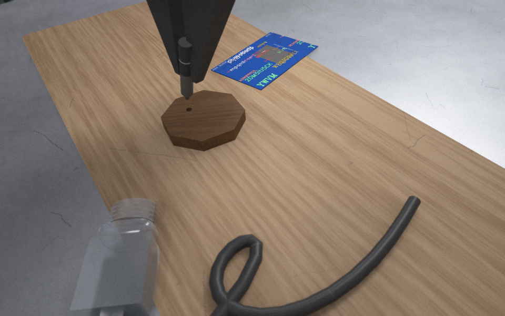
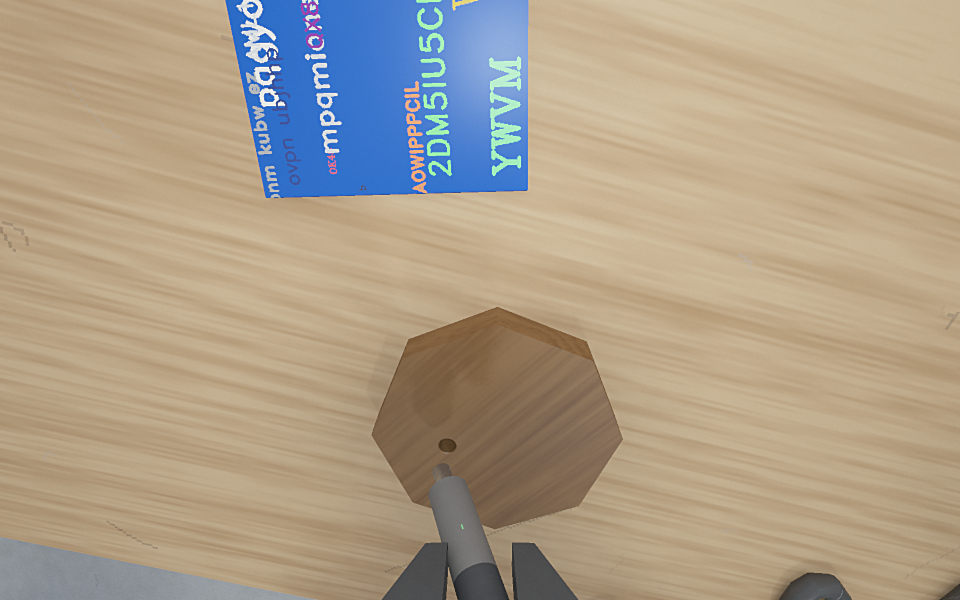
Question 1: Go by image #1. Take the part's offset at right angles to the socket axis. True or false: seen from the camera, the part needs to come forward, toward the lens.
True

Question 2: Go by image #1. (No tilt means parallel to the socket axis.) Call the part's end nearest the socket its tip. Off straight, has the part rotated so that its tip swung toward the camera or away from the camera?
Away from the camera

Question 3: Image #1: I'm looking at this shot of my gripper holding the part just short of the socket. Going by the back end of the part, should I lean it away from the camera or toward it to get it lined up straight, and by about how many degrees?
Away from the camera, 19.1°

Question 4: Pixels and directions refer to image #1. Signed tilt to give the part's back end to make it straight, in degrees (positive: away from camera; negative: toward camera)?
+19.1°

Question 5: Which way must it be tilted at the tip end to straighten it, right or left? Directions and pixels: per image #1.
right

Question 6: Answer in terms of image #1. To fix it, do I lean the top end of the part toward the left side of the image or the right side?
Left side

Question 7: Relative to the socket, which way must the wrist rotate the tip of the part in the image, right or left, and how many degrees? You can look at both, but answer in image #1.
Right, 6.6 degrees
